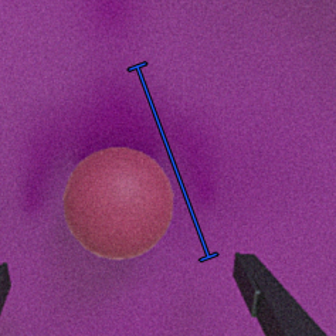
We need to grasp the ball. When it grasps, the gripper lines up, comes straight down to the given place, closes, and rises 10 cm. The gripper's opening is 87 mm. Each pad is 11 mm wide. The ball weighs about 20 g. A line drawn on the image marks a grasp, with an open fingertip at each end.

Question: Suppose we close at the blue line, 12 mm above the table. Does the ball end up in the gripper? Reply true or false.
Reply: false
